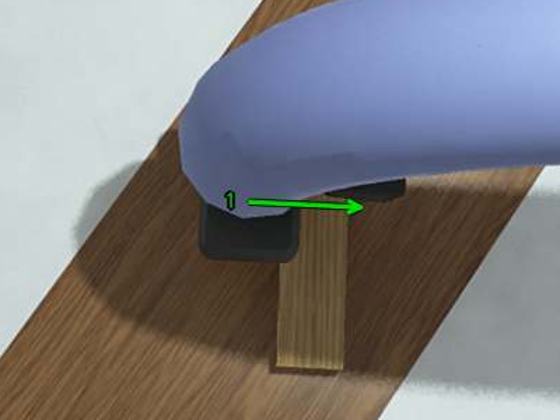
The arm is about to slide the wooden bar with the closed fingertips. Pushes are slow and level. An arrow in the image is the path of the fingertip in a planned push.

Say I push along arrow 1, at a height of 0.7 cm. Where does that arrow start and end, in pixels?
From (250, 202) to (360, 207)

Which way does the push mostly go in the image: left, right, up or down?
right

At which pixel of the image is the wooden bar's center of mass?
(312, 270)

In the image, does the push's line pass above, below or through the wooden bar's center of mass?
Above it

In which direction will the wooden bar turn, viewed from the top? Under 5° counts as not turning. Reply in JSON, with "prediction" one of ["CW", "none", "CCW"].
{"prediction": "CW"}
